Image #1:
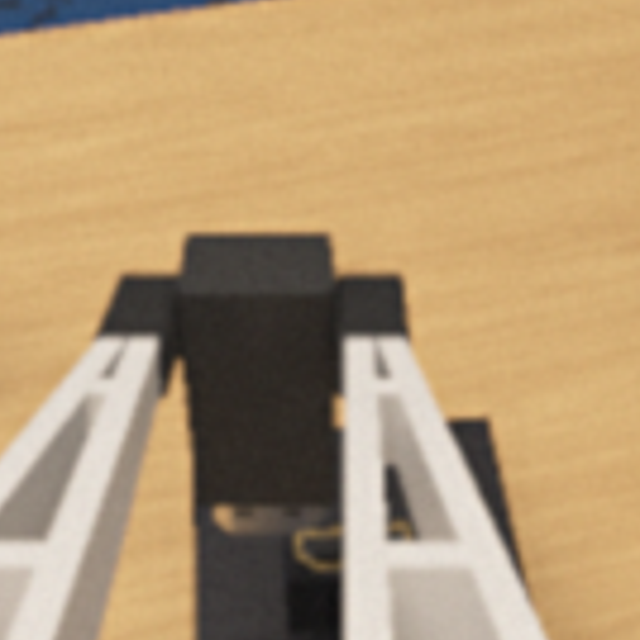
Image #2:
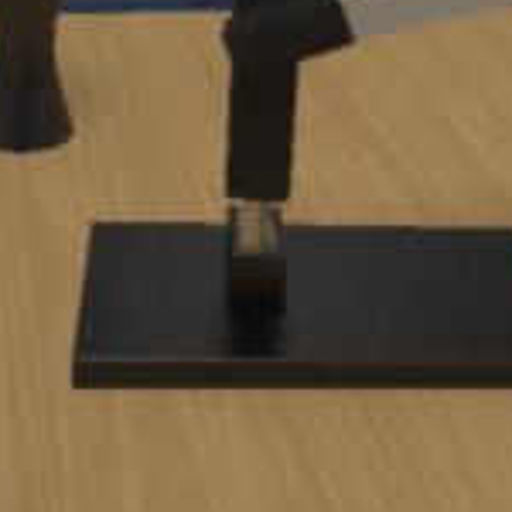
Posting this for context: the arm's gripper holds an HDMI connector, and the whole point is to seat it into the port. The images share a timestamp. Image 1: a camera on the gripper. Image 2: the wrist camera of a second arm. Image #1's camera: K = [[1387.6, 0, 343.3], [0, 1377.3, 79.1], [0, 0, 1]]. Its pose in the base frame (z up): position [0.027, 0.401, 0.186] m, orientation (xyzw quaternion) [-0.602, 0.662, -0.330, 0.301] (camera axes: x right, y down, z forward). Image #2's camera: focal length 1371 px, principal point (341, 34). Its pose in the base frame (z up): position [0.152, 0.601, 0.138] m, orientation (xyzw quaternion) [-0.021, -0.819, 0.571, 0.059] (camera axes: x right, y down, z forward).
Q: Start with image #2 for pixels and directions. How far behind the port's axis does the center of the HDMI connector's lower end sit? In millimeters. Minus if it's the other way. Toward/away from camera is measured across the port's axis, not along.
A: -11.1
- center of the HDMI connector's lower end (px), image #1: (269, 518)
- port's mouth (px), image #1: (354, 546)
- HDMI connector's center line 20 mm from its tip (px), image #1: (264, 420)
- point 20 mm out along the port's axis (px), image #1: (355, 452)
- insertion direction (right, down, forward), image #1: [0.00, 0.80, 0.60]
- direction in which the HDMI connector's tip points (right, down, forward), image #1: [0.00, 0.80, 0.60]
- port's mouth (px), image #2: (256, 230)
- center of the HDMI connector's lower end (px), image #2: (256, 227)
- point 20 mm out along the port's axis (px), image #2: (262, 125)
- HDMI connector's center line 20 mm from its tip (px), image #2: (263, 115)
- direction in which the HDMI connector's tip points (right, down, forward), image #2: [-0.07, 0.94, 0.34]
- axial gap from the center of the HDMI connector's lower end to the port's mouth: 6.6 mm
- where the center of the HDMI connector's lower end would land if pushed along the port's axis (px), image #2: (254, 262)
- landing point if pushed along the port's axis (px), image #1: (271, 548)
